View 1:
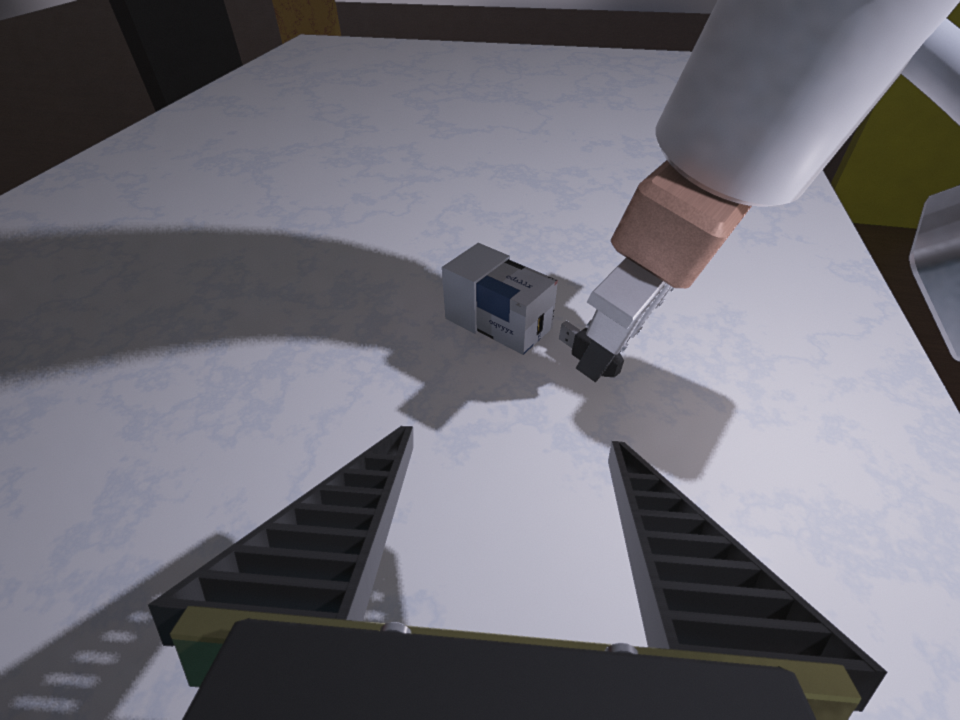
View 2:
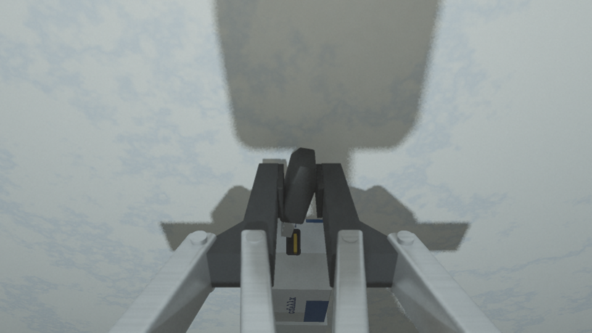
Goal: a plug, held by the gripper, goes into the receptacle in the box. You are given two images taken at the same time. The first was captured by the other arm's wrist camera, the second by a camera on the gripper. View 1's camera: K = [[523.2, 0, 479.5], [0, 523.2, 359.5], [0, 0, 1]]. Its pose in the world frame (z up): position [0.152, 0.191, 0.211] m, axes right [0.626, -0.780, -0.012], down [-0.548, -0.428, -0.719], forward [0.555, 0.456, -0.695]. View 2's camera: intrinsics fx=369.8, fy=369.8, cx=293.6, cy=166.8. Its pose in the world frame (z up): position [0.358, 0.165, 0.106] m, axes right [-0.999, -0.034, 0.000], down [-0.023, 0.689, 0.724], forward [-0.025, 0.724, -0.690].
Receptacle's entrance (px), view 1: (540, 324)
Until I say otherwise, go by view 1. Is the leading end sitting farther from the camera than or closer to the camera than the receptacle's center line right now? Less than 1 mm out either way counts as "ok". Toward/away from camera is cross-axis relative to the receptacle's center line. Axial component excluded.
Farther
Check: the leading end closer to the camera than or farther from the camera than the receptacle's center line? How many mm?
2.5 mm farther
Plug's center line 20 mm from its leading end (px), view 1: (589, 348)
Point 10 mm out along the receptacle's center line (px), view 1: (554, 331)
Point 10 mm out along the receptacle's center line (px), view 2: (294, 229)
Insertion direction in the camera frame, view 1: [-0.78, -0.43, 0.46]
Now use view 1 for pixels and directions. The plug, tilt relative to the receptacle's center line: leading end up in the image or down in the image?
Up
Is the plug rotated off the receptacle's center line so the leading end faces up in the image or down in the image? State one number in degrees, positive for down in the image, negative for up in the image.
-9
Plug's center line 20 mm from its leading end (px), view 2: (295, 195)
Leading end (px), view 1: (562, 329)
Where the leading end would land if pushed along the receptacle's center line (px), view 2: (285, 241)
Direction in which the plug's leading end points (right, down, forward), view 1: [-0.66, -0.55, 0.51]
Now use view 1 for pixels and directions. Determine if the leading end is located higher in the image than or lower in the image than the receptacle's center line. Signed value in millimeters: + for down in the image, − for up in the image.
-2.6
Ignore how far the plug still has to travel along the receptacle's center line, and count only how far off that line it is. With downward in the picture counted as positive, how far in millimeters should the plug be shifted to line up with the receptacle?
+2.6 mm
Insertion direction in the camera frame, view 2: [-0.03, 0.69, 0.72]
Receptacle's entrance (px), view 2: (293, 241)
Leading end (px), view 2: (286, 225)
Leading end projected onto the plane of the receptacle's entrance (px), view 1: (543, 321)
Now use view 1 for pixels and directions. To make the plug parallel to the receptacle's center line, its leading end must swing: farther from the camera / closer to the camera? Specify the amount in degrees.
5° closer
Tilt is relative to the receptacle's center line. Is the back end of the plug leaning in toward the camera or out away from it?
toward
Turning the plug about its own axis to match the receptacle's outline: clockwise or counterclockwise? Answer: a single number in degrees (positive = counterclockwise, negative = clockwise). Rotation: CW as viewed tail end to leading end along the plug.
0
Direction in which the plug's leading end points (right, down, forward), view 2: [-0.20, 0.71, 0.68]
